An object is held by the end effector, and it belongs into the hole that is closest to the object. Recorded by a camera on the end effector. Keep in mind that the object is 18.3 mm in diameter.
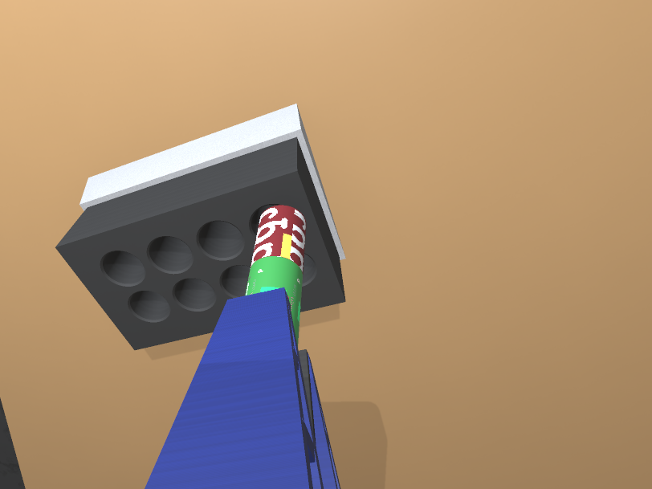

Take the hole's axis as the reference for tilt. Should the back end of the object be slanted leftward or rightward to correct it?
It should be slanted rightward.
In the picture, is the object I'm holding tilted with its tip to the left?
No
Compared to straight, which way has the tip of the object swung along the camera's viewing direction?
Toward the camera
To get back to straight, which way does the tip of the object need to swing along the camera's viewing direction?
Away from the camera
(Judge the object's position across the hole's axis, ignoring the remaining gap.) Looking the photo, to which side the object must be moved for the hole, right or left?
Left
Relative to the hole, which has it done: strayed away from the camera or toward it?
toward
